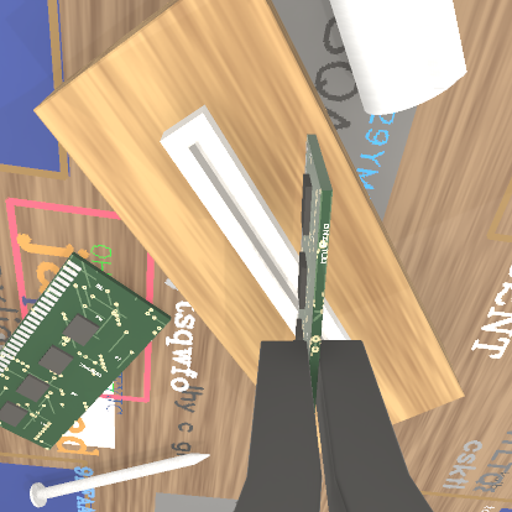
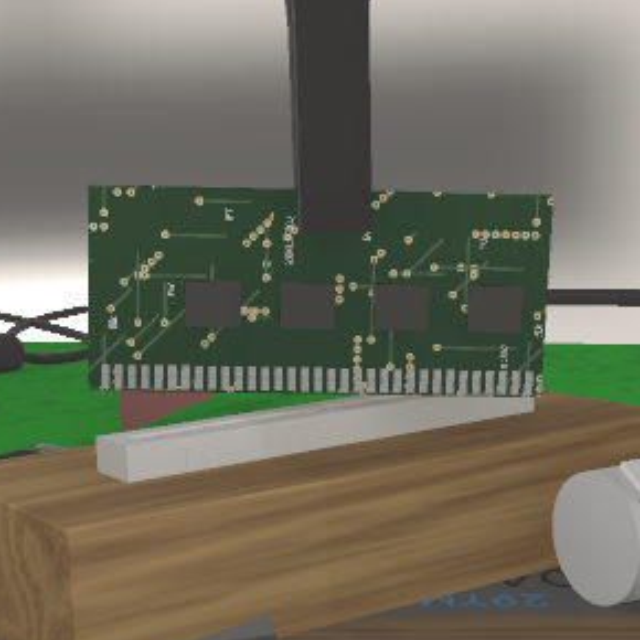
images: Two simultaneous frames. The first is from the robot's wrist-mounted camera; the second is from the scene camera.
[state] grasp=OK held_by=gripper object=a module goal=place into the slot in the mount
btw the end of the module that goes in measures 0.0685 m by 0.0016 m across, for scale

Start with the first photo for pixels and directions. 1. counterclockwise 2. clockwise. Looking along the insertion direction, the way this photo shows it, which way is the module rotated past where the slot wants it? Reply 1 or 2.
2
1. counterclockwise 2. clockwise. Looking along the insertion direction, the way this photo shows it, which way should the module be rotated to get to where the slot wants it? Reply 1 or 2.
1
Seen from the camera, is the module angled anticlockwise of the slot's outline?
No
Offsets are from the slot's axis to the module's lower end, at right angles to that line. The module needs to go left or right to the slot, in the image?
Left
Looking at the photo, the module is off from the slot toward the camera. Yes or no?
No
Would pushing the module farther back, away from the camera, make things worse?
Yes
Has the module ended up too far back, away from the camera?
Yes
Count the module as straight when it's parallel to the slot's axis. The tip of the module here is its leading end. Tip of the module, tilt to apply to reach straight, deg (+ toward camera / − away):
3°
